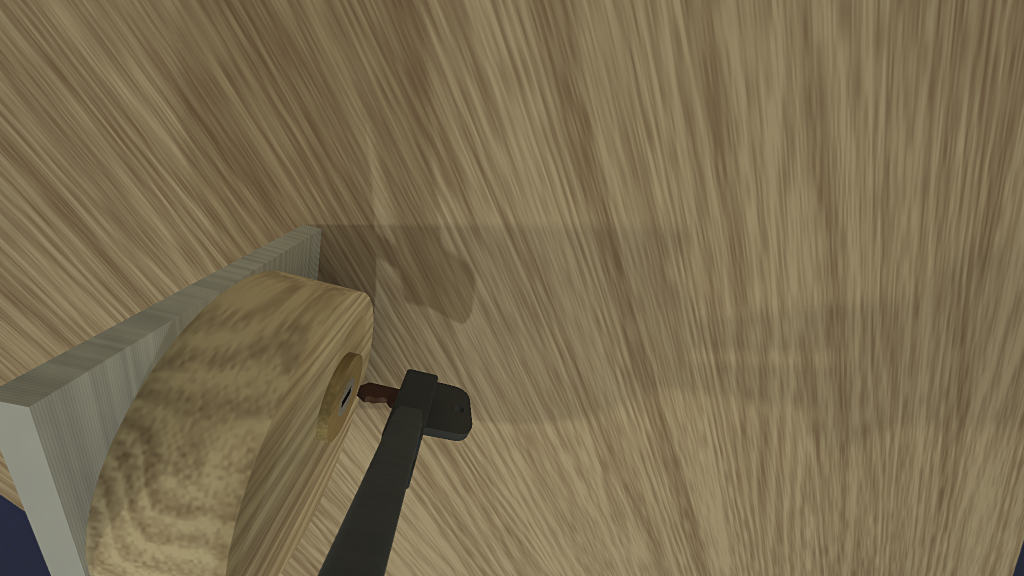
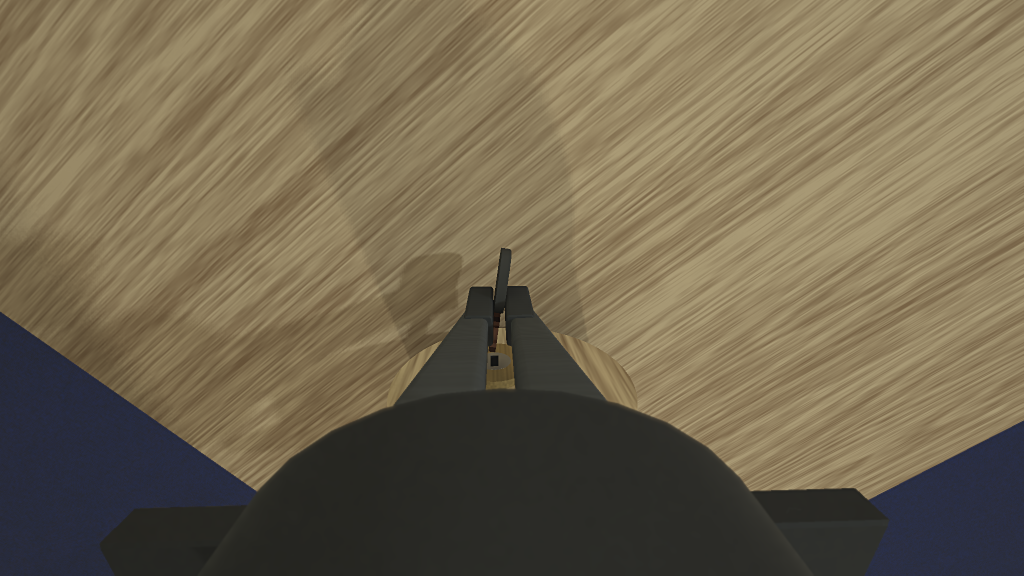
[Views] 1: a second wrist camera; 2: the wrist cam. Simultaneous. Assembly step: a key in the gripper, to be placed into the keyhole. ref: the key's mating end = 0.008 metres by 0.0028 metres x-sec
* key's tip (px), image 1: (358, 390)
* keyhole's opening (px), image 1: (346, 396)
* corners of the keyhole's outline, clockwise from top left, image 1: (351, 385), (350, 392), (341, 408), (342, 401)
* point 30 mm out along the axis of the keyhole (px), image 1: (428, 414)
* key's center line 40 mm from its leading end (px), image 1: (460, 412)
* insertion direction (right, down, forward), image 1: [-0.96, -0.26, -0.11]
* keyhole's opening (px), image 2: (494, 360)
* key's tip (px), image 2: (491, 350)
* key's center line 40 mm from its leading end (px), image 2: (504, 258)
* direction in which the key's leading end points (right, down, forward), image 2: [-0.14, 0.98, 0.17]
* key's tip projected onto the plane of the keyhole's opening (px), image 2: (492, 357)
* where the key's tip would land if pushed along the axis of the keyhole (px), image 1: (350, 388)
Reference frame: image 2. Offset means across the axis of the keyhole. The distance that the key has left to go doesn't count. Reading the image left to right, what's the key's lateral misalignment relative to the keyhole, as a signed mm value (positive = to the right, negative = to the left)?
-1.0 mm
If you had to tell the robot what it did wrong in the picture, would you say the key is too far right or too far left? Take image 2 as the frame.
I'd say it's too far left.
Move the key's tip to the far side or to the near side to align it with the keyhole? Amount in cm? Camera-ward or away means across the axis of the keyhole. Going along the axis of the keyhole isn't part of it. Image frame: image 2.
near side, 0.32 cm
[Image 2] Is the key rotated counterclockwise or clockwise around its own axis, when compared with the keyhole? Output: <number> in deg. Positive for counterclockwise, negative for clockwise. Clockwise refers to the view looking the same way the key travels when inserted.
-1
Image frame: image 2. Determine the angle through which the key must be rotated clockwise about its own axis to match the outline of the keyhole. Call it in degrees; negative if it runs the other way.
-1
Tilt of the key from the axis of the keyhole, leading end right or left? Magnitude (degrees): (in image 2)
left, 9°
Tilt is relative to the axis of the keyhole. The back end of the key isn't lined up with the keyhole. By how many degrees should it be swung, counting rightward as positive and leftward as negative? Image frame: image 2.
-9°
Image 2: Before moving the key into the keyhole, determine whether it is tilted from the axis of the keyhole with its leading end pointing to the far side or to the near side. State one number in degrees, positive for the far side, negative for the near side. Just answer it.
-10
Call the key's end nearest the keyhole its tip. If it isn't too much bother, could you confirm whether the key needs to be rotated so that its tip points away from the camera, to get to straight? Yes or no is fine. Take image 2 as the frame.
Yes
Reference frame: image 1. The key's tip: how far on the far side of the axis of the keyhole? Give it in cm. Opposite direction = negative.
0.15
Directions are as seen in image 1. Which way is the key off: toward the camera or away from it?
Away from the camera, 1.5 mm.
